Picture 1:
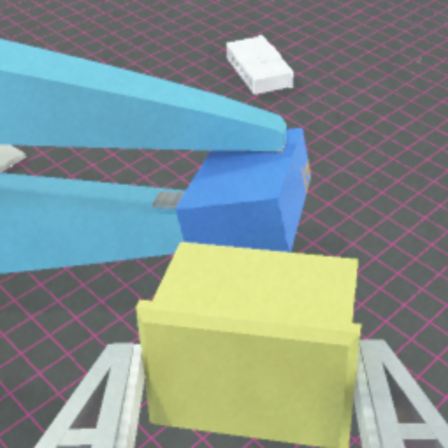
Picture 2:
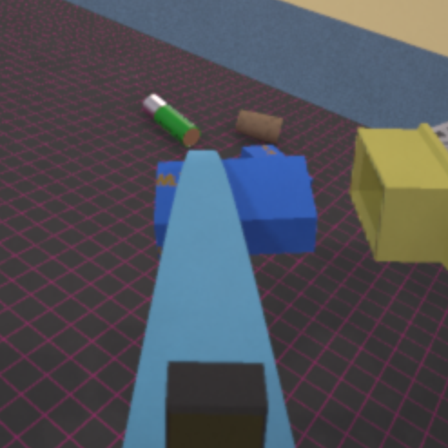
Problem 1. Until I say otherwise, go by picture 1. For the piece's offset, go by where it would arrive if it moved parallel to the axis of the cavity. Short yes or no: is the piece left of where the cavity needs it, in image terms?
Yes
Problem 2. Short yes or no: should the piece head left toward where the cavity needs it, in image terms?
No
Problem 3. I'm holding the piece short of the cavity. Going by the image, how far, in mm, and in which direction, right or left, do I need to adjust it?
11.2 mm, right
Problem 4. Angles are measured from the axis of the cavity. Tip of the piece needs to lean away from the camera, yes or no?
Yes
